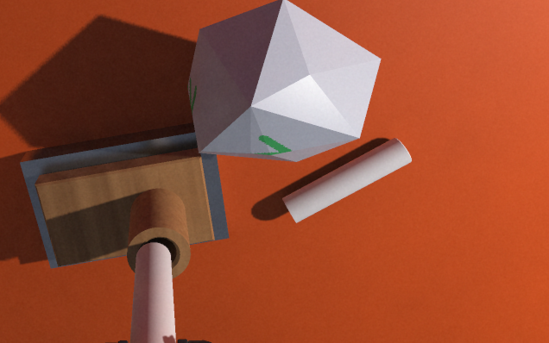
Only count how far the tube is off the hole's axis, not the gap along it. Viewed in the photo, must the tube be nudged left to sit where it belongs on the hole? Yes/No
No
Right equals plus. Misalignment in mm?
-1.8 mm
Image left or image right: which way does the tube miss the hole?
Image left
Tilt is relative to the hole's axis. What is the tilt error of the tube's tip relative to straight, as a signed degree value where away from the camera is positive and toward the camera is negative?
+5°
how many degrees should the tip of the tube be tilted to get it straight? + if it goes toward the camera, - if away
+5°
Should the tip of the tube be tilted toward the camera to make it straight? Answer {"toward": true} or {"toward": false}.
{"toward": true}
